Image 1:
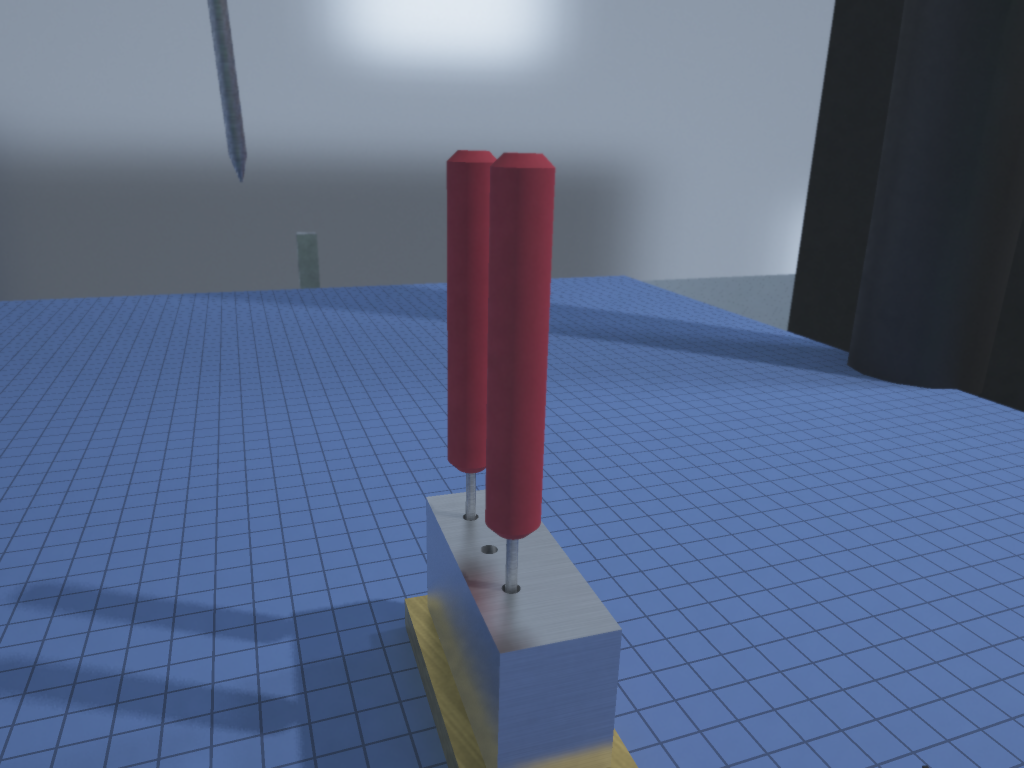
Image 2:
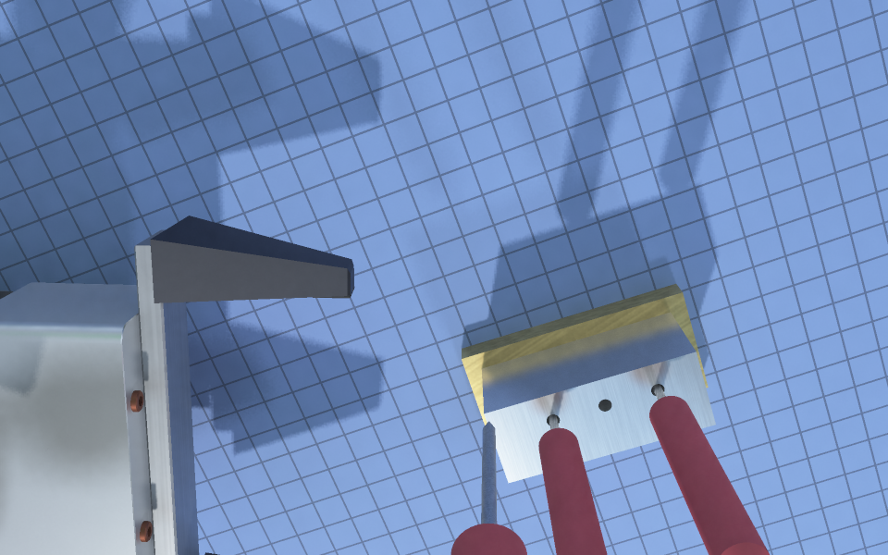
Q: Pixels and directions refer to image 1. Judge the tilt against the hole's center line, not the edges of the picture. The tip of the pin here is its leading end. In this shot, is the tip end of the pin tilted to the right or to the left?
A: It's tilted to the right.
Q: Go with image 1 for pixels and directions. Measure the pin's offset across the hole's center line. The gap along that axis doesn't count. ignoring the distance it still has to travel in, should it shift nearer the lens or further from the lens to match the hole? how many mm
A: further from the lens, 27 mm
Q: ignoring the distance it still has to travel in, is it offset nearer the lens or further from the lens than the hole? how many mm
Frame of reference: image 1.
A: nearer the lens, 27 mm
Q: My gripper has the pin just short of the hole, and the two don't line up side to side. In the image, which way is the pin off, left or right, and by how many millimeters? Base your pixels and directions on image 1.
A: Left, 36 mm
